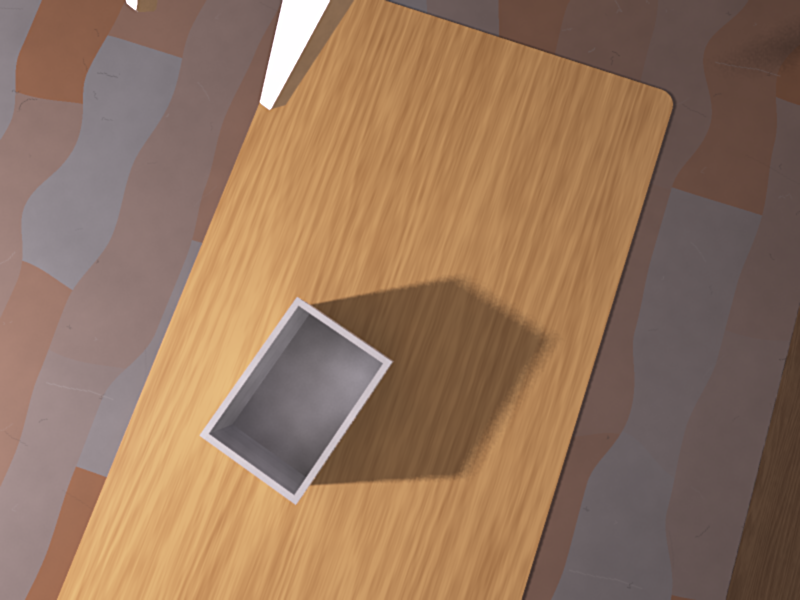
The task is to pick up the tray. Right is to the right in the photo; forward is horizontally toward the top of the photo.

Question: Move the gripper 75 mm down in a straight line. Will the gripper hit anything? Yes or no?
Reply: No
